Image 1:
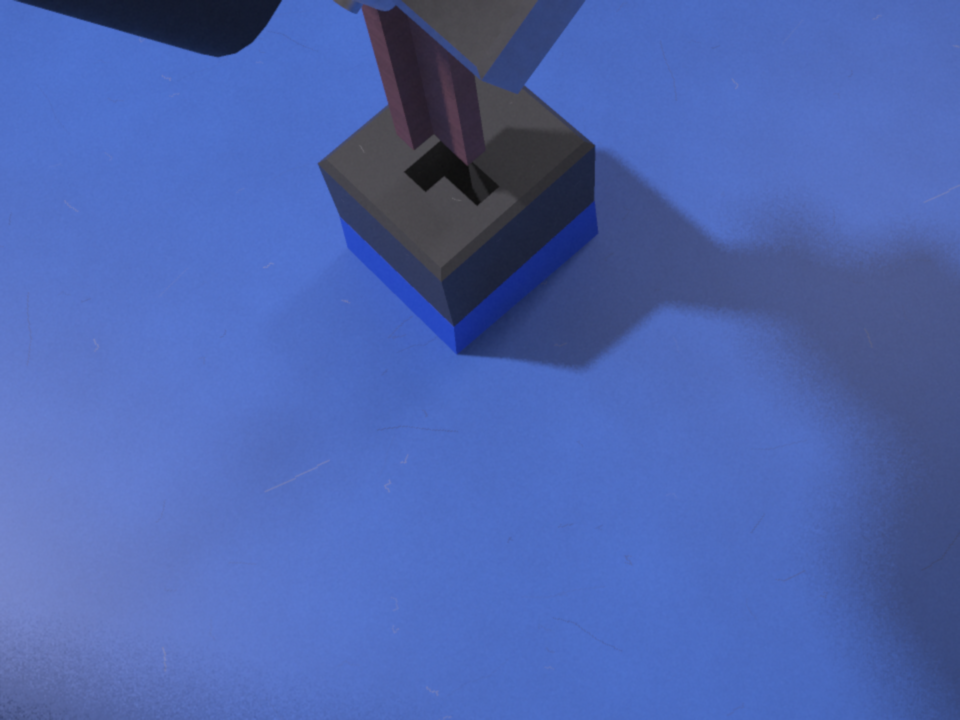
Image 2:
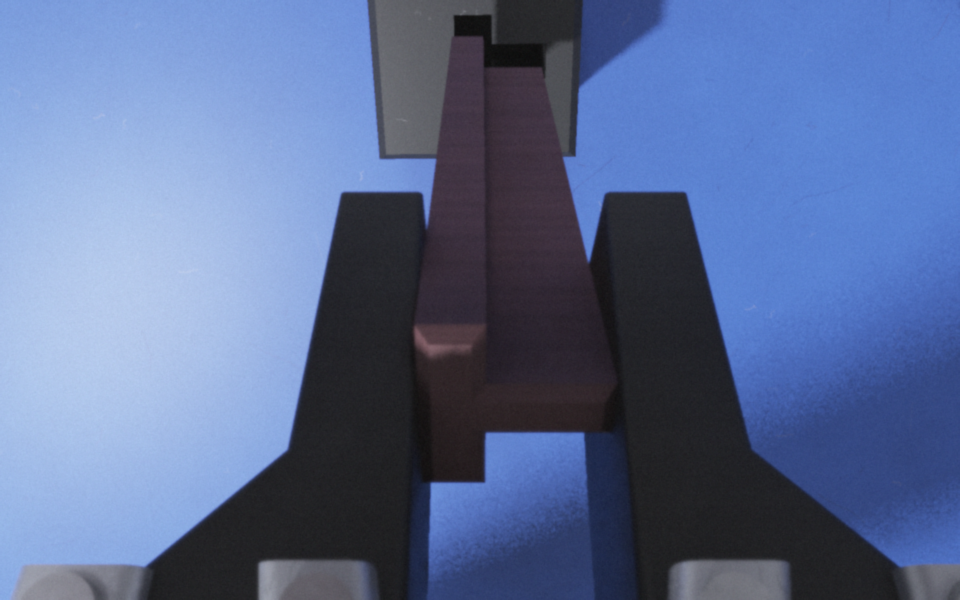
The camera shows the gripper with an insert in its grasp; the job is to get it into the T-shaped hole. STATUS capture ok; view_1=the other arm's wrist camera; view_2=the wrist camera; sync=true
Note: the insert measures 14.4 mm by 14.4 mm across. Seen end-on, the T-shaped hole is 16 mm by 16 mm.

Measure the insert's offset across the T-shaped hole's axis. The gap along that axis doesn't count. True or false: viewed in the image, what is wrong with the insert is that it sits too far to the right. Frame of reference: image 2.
False
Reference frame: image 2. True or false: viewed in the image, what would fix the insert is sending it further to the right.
True
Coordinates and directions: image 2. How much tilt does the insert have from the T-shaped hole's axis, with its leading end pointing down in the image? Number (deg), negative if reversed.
0
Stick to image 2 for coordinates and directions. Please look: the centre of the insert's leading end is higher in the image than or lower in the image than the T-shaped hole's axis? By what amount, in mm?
0.0 mm
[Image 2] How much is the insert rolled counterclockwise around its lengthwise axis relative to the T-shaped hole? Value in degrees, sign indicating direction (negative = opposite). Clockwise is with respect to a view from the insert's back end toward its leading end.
-1
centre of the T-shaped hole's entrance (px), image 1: [460, 171]
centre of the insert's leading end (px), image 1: [451, 137]
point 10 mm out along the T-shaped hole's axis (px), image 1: [455, 144]
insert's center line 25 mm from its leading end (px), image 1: [435, 56]
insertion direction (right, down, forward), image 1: [0.08, 0.35, 0.93]
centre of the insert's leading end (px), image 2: [496, 79]
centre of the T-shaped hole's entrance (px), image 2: [500, 61]
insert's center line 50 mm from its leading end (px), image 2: [504, 200]
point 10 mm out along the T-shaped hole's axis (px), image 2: [501, 77]
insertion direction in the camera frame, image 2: [0.00, -0.50, 0.87]
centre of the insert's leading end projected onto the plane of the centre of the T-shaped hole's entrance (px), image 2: [495, 61]
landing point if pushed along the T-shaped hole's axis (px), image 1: [457, 168]
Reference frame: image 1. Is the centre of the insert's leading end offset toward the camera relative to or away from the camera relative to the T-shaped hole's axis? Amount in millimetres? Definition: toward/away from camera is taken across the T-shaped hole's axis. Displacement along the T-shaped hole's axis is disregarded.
away, 0.7 mm
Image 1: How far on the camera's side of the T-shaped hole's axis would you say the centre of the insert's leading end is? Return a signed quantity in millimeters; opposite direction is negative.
-0.7
